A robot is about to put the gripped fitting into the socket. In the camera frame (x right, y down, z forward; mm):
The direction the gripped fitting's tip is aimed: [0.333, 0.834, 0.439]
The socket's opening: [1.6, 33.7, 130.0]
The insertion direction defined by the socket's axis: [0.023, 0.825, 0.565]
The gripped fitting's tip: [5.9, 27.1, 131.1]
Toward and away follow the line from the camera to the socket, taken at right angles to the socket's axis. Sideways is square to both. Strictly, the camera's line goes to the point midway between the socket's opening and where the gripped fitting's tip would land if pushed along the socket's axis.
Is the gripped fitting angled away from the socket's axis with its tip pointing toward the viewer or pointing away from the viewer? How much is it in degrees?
toward, 6°

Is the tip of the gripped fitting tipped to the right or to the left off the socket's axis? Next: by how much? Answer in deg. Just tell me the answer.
right, 18°

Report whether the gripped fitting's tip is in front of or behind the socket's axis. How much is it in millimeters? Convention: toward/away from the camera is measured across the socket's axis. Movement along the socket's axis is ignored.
behind, 4.7 mm

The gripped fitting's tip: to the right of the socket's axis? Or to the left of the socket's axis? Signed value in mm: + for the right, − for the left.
+4.3
